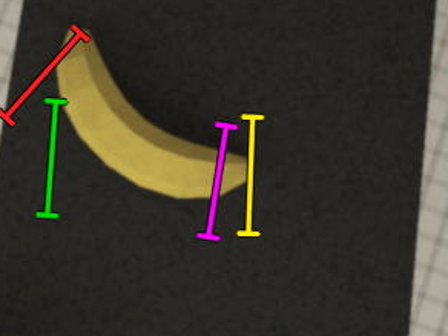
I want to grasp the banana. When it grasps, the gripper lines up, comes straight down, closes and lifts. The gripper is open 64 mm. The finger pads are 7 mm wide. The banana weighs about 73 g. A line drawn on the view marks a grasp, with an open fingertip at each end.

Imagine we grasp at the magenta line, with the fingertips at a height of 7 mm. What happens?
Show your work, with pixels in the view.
Open fingertips: (208, 236) and (226, 125)
Way in: clear.
The fingers overlap it by 16 mm from their tips.
Width at the pads: 26 mm
Once gripped, the pads press on it head-on.
Weight: about 73 g
Center of mass: (134, 131), 54 mm horizontally from the middle of where it's gripped
The pads can hold that.
Answer: It's held firmly, and lifts cleanly.
